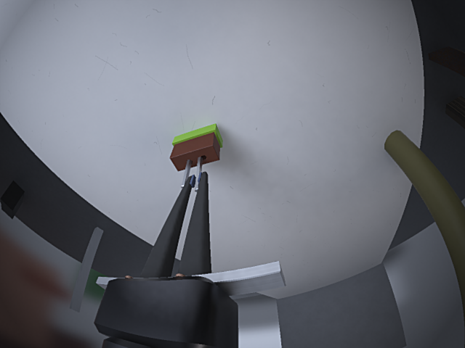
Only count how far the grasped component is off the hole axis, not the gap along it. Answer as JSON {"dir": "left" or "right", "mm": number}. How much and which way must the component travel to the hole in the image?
{"dir": "right", "mm": 3.9}
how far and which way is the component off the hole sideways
3.9 mm left
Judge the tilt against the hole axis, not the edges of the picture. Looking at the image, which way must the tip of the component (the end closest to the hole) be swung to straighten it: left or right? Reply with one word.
right
